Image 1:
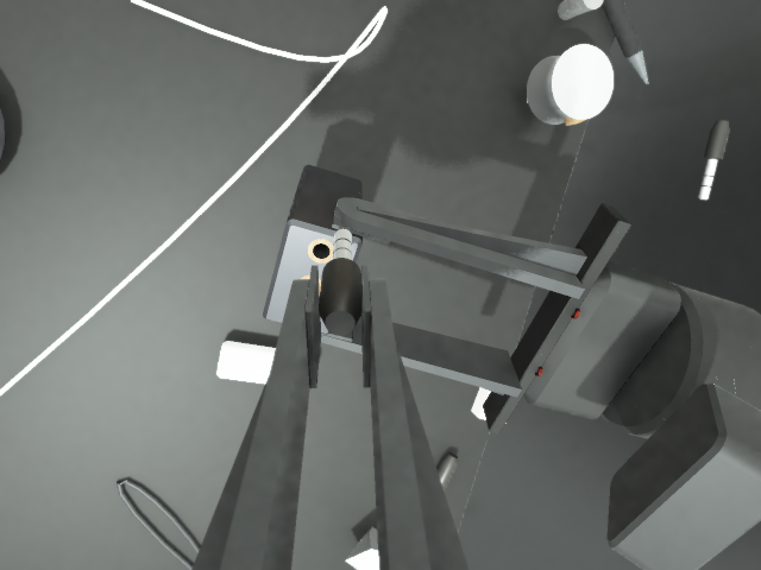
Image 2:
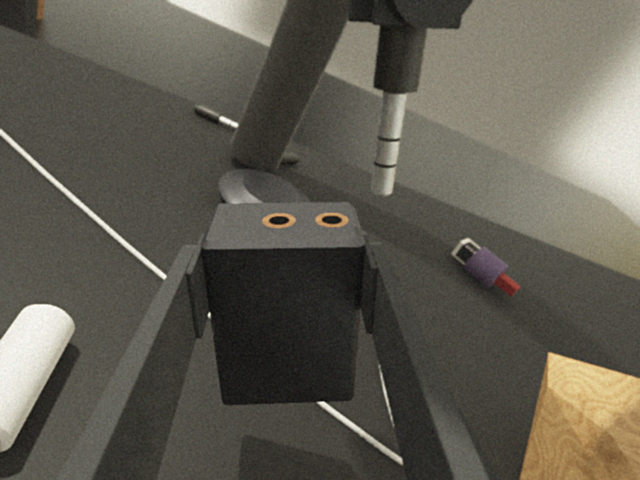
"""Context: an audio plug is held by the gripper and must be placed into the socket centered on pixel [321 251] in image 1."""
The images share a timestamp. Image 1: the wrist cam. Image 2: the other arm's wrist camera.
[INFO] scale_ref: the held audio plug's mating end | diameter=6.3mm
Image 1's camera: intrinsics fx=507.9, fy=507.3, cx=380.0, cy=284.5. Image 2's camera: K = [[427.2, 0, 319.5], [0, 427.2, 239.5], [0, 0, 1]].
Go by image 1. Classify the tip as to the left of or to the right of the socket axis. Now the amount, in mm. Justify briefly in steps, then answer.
Tip at [343, 236], socket at [321, 251]
Gap along the axis ≈ 11.1 mm
Pushed straight in, it lands at [344, 223]
Its miss has a component of 19.3 px right
Scale that way ≈ 2.64 px/mm
Offset = 19.3 / 2.64 = 7.3 mm
=> Right, 7.3 mm

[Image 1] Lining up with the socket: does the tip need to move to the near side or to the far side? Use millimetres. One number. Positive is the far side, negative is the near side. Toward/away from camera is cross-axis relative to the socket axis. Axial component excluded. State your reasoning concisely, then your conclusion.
Image 1: tip at [343, 236], socket at [321, 251]
Image 2: tip at [380, 193], socket at [331, 219]
Let g be the gap along the axis, d the offset away from image 1's camera, and s the offset to the right in image 1
s ≈ 7.3 mm
In image 1 it looks -6.6 mm out along the axis: 0.47 g + 0.88 d - 0.04 s = -6.6
In image 2 it looks 8.3 mm out along the axis: 0.9 g - 0.11 d - 0.42 s = 8.3
Solving: g = 11.0 mm, d = -13.1 mm
=> +13.1

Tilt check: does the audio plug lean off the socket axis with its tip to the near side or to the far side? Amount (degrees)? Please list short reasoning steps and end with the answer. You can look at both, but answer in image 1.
Tip at [343, 236]
50 mm back along its center line: [340, 309]
If it were straight, that would be at [337, 315]
The difference has a component of 6.2 px to the near side
At about 3.05 px/mm, that's 6.2 / 3.05 = 2.0 mm
Its rear end leans asin(2.0 / 50) = 2° that way, so its tip points to the far side
=> Far side, 2 degrees
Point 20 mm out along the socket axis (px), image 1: [317, 277]
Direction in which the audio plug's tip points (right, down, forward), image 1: [-0.05, -0.48, 0.87]
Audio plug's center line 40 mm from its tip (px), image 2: [400, 47]
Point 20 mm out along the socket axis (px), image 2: [333, 159]
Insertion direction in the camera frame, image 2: [-0.01, 0.88, 0.48]
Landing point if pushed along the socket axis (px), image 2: [378, 226]

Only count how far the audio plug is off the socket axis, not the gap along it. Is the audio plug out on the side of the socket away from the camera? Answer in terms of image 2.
No

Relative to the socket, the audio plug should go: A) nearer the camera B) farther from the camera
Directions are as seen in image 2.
B

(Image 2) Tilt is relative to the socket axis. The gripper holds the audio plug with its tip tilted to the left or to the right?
The tip is tilted to the left.

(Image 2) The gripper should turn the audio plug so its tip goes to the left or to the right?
So the tip goes to the right.

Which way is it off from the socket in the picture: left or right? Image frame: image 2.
Right

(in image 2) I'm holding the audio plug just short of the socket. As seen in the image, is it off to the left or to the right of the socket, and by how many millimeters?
To the right, 14.6 mm
